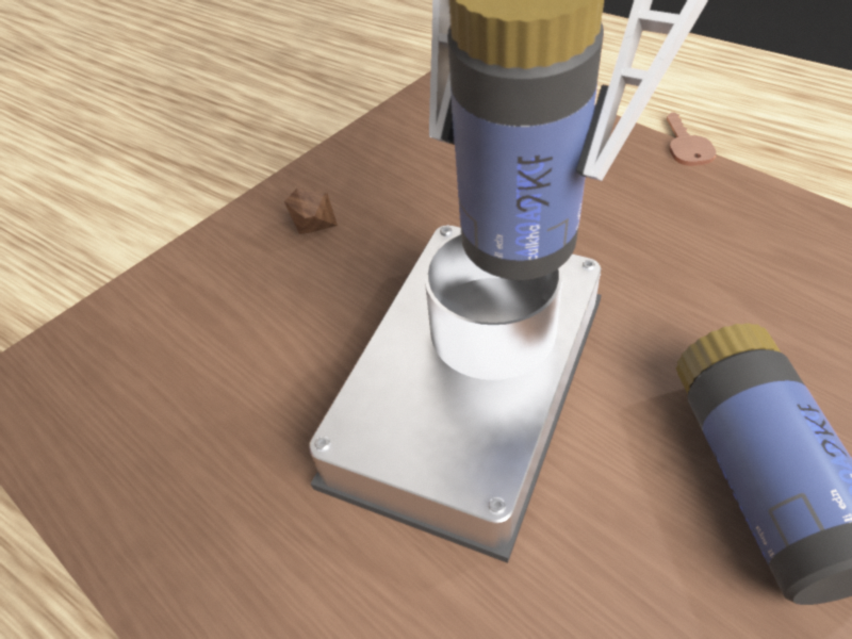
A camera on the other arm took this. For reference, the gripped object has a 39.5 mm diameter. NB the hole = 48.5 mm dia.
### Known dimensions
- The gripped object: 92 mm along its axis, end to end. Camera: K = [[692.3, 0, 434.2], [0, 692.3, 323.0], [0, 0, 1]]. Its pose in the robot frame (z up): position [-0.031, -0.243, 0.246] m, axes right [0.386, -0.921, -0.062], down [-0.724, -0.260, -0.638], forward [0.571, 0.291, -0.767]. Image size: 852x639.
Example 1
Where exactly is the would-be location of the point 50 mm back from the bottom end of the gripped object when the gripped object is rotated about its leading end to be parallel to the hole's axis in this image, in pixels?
(523, 113)
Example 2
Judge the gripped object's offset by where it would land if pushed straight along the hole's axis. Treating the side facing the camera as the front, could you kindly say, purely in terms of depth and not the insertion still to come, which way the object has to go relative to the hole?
Toward the back
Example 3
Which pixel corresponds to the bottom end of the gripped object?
(518, 239)
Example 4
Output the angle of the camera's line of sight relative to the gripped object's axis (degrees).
42.2°
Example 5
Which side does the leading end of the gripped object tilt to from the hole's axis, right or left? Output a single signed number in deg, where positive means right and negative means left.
0.6
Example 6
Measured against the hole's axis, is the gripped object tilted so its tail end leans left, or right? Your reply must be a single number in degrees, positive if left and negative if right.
0.6
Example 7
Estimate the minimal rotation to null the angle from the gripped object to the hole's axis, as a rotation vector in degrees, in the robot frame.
[-1, 4, 0]
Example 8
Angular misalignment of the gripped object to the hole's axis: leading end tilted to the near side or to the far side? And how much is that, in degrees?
Far side, 4.4°
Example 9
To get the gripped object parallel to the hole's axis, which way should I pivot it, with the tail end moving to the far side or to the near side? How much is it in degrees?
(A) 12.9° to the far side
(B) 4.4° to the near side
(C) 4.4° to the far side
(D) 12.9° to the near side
C
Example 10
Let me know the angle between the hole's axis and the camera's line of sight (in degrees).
43.9°
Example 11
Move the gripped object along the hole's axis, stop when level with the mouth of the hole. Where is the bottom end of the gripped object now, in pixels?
(516, 276)
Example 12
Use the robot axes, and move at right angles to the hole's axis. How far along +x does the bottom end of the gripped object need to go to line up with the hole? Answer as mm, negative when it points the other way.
-0.9
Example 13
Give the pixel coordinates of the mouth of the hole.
(493, 272)
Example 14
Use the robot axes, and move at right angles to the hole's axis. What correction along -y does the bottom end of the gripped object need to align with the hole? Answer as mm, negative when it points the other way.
-9.0
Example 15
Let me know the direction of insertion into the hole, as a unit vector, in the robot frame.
[0.00, 0.00, -1.00]
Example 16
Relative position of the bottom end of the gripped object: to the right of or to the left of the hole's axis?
Right
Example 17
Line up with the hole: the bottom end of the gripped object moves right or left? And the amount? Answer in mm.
Left, 8.8 mm
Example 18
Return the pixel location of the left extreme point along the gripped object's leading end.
(467, 239)
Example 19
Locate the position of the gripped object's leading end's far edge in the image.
(518, 202)
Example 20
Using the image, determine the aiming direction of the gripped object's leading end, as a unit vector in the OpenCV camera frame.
[0.08, 0.58, 0.81]
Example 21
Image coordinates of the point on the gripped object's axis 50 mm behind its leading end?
(522, 121)
